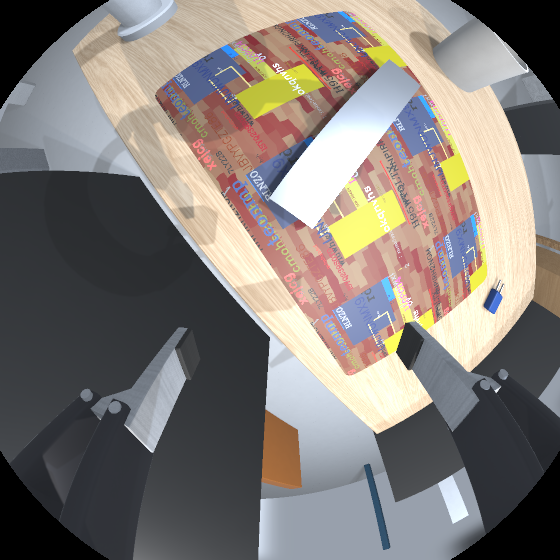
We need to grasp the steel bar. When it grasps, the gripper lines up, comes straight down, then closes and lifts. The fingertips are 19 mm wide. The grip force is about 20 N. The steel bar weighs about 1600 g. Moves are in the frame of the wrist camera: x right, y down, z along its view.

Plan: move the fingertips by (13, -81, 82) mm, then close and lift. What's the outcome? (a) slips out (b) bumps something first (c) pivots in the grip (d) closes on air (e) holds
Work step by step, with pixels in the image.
Open fingertips: (248, 221) and (360, 222)
Their height above the table: 5 mm
Way in: clear.
The fingers overlap it by 20 mm from their tips.
They meet a corner or a slope.
That's too steep for friction to hold.
Answer: a
